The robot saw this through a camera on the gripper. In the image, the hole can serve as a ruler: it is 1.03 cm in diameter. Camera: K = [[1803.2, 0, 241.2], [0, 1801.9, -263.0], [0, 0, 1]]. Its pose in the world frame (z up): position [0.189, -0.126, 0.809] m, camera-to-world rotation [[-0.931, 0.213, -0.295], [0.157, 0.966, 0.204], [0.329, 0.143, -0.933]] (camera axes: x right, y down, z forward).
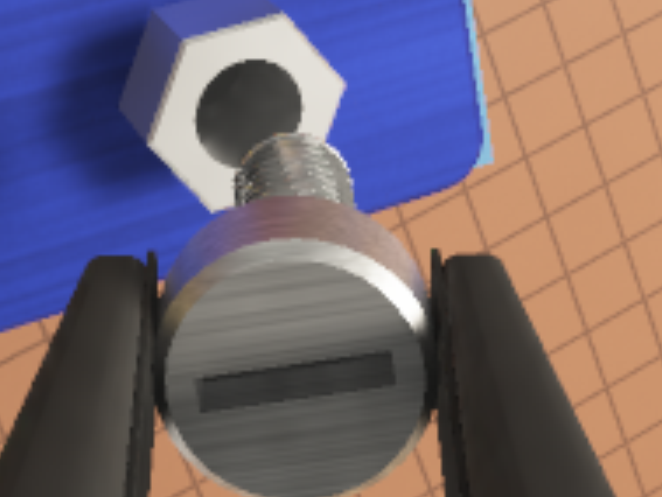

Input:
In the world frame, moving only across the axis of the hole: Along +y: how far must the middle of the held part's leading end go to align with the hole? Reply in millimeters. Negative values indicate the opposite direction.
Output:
-0.1
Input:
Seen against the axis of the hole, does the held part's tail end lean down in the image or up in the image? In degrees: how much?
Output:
down, 1°
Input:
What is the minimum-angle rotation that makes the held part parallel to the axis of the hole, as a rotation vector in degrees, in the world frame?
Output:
[-3, -20, 0]
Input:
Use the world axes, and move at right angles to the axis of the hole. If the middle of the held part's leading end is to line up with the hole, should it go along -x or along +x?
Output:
-x
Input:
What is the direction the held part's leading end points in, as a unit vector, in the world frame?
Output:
[-0.35, 0.04, -0.94]
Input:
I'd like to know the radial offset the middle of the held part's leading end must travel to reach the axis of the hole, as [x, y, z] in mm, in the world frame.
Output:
[-1.9, -0.1, 0.0]
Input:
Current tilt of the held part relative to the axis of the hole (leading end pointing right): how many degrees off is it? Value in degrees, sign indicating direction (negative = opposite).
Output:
21
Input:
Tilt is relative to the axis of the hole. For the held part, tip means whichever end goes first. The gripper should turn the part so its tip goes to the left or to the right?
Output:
So the tip goes to the left.
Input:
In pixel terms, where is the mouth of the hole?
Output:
[249, 114]
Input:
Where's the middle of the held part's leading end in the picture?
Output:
[292, 186]
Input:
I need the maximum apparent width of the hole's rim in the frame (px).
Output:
115 px
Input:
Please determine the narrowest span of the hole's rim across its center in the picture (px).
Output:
101 px
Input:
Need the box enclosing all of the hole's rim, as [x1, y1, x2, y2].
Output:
[195, 59, 302, 168]
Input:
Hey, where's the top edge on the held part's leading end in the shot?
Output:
[292, 131]
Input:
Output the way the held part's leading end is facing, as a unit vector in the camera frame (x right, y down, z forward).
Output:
[0.02, -0.17, 0.99]
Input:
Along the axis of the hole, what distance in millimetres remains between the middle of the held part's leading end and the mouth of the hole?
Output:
15.9 mm
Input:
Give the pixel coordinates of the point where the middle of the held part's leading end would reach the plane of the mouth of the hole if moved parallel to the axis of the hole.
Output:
[230, 120]
